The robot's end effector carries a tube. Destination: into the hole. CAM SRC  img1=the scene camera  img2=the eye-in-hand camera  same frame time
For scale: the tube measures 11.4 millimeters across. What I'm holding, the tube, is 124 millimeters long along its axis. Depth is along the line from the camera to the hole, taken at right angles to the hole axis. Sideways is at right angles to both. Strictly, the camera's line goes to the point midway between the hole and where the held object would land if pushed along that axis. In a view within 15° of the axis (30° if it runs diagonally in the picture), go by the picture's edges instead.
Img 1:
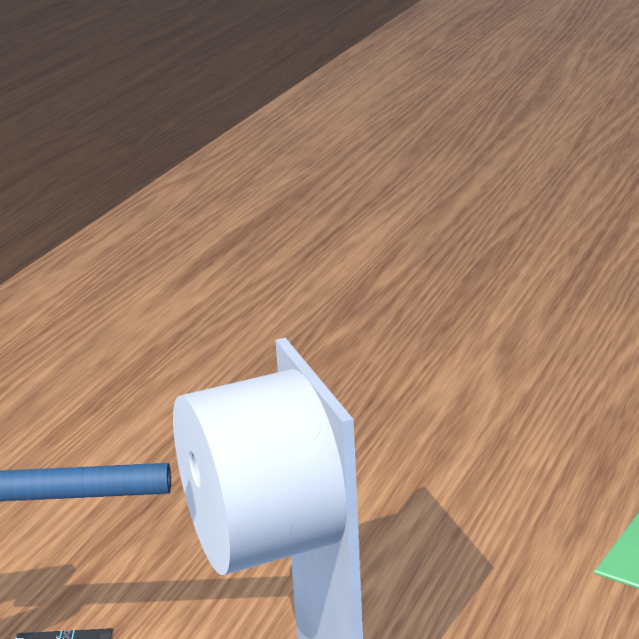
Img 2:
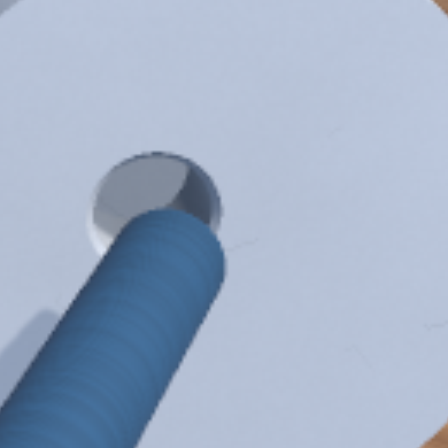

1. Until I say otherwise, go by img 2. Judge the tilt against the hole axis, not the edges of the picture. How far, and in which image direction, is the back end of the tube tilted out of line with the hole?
20° to the left
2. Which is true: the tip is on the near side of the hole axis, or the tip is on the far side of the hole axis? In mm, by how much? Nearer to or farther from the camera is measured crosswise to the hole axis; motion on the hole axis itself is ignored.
Far side, 0.9 mm
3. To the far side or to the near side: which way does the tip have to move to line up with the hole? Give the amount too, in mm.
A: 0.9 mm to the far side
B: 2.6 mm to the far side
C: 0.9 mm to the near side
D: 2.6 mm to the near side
C
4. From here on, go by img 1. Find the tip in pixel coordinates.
[168, 478]
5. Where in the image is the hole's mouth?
[194, 469]
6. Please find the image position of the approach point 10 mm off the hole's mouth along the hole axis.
[168, 475]
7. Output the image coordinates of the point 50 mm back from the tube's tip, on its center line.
[35, 484]
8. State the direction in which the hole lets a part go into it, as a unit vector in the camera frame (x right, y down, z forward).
[0.93, -0.21, 0.31]
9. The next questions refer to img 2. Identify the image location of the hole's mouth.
[153, 215]
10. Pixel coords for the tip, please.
[168, 262]
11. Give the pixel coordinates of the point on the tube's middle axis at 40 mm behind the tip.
[66, 431]
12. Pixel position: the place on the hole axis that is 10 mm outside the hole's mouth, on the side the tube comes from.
[170, 252]
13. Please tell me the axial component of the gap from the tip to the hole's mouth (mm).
10.1 mm
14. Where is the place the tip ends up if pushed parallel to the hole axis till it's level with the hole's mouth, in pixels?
[152, 224]
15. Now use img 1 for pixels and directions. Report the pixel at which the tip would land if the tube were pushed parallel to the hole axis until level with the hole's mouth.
[194, 471]
